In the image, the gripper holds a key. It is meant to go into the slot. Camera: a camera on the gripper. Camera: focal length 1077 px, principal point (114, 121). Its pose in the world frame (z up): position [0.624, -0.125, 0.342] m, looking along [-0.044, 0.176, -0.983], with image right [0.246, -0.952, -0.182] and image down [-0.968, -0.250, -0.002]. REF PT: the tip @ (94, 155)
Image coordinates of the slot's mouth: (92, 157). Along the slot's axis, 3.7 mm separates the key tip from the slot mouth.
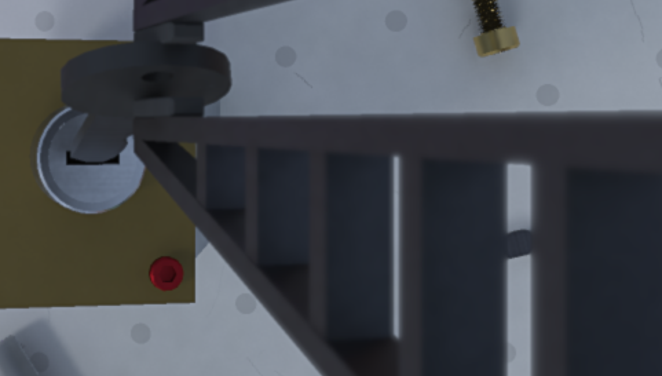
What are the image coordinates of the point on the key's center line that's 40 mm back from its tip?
(149, 76)

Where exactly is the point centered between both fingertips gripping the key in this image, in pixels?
(148, 74)

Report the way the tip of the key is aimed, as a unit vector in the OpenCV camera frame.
[-0.19, 0.28, 0.94]

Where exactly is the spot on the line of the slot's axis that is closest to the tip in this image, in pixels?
(96, 158)

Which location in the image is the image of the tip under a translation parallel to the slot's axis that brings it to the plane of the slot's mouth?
(90, 155)

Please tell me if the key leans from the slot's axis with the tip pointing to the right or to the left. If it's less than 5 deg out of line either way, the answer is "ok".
ok

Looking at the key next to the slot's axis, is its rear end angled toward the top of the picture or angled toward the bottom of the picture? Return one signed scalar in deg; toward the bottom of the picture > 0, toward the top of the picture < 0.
-16

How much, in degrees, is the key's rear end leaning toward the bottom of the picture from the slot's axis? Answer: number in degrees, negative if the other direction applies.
-16

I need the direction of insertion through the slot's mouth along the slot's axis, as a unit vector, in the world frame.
[-0.09, 0.36, -0.93]

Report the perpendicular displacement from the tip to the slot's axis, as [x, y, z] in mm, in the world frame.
[-0.4, -0.4, -0.1]

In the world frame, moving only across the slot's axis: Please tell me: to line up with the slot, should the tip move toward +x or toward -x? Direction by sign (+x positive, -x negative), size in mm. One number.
0

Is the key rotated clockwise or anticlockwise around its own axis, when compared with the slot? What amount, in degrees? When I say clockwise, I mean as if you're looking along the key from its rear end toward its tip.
0 deg
